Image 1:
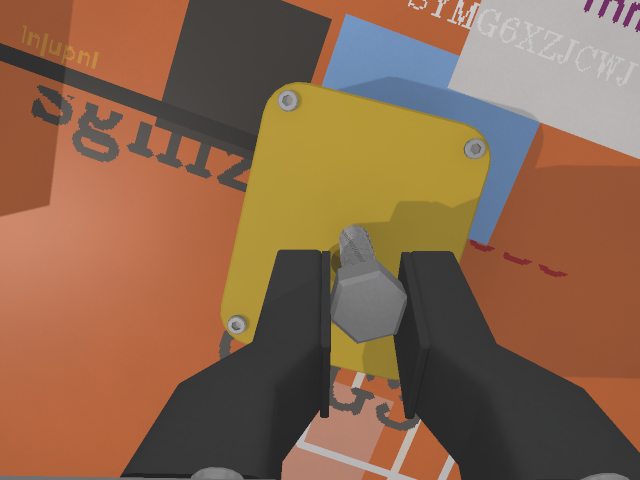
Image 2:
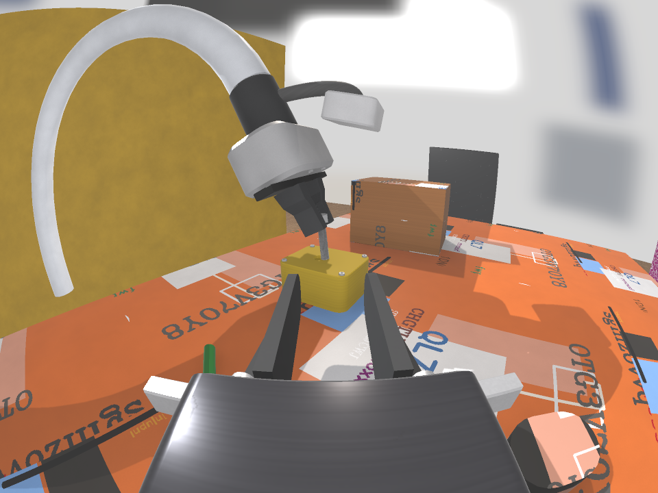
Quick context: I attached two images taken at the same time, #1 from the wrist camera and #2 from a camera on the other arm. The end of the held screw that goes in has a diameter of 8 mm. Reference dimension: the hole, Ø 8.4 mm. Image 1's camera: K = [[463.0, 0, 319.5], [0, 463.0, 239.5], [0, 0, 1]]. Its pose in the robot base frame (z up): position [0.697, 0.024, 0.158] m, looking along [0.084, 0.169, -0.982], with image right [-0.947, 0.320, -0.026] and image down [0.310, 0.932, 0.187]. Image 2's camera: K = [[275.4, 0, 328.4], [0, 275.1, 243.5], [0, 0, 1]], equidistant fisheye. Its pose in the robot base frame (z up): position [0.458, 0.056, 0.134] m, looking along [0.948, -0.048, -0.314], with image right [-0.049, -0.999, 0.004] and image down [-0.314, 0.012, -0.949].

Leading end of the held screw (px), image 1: [354, 239]
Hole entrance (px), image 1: [346, 263]
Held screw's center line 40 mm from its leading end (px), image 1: [367, 305]
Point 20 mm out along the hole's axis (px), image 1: [349, 285]
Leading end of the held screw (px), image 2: [325, 258]
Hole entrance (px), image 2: [319, 257]
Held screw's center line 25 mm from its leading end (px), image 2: [322, 233]
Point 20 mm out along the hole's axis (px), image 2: [318, 237]
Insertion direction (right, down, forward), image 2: [0.00, 0.95, 0.31]
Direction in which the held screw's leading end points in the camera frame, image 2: [0.10, 0.95, 0.30]
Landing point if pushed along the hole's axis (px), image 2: [325, 259]
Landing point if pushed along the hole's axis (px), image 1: [353, 238]
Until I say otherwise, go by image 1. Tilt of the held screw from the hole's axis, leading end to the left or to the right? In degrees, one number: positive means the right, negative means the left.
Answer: -1
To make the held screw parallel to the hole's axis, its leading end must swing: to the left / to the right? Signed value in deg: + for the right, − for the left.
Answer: 1
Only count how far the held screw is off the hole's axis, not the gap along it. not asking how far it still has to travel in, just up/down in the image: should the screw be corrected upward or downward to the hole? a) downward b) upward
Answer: a
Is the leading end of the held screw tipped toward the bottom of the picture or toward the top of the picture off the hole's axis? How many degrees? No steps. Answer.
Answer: Up, 6°
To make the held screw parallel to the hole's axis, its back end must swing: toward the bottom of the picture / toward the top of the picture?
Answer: Up
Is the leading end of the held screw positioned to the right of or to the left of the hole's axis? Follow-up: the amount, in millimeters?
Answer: Right, 1.8 mm
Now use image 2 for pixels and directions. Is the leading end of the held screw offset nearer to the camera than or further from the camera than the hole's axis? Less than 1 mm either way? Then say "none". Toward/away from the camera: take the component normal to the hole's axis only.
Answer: Nearer
